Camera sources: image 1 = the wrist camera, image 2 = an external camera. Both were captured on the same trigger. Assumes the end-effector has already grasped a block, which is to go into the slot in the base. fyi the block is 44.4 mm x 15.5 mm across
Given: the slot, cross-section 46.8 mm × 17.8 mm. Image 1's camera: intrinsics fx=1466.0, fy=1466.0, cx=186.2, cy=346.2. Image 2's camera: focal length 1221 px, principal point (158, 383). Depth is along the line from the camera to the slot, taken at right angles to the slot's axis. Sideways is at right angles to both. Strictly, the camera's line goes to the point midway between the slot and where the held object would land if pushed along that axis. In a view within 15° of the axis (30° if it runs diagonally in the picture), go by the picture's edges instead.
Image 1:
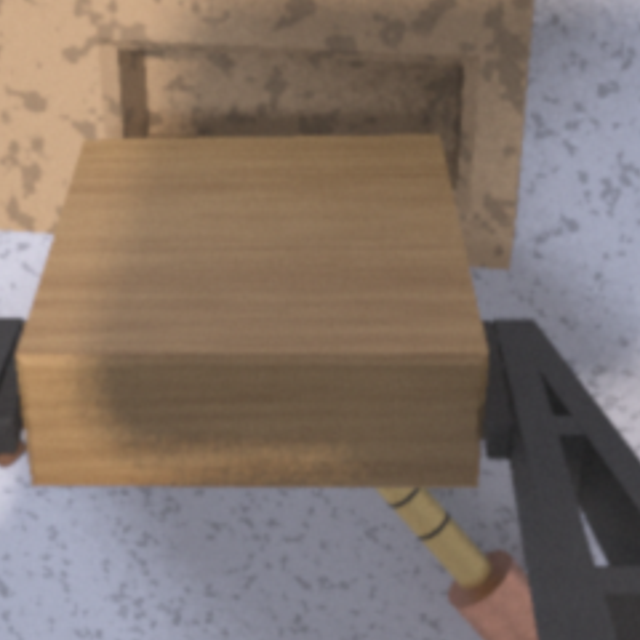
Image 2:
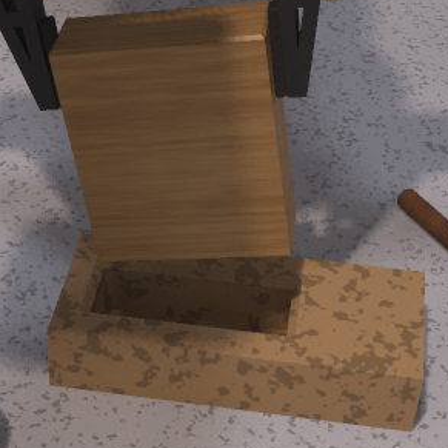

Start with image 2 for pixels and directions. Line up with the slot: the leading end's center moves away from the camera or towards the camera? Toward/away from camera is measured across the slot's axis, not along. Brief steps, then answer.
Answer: Image 2: leading end at (198, 240), slot at (192, 294)
Image 1: leading end at (261, 191), slot at (283, 125)
Let g be the gap along the axis, d the offset away from image 2's camera, and s the offset to the right in image 2
s ≈ 0.7 mm
In image 2 it looks 12.6 mm out along the axis: 0.77 g + 0.63 d = 12.6
In image 1 it looks 1.2 mm across the axis (right is positive): 0.52 d - 0.85 s = 1.2
Solving: g = 13.5 mm, d = 3.5 mm
Answer: towards
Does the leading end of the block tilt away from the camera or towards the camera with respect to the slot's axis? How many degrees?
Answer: towards, 1°
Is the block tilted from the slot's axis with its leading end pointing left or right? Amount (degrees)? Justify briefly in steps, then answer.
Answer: Leading end at (198, 240)
50 mm back along its center line: (163, 45)
If it were straight, that would be at (208, 44)
The difference has a component of 45.1 px left
At about 4.86 px/mm, that's 45.1 / 4.86 = 9.3 mm
Its rear end leans asin(9.3 / 50) = 11° that way, so its leading end points right
Answer: right, 11°
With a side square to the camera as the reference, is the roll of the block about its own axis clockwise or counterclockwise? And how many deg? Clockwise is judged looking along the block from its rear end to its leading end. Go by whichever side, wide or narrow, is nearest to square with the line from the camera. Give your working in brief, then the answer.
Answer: Across its leading end, its midline runs from (109, 244) to (290, 237)
Square to the camera, that would run from (108, 257) to (289, 223)
So it's rolled about 14° clockwise
Answer: clockwise, 14°
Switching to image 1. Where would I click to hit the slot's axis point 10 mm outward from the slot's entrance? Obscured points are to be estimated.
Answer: (268, 155)
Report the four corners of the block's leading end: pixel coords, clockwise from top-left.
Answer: (90, 142), (433, 137), (428, 239), (98, 242)
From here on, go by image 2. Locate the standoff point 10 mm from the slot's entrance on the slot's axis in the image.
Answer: (194, 261)
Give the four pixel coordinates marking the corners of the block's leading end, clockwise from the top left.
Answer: (115, 226), (293, 219), (287, 255), (104, 262)
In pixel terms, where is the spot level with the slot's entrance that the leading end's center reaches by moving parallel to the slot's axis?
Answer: (196, 285)
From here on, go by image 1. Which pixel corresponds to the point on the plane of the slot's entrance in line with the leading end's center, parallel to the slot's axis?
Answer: (281, 149)
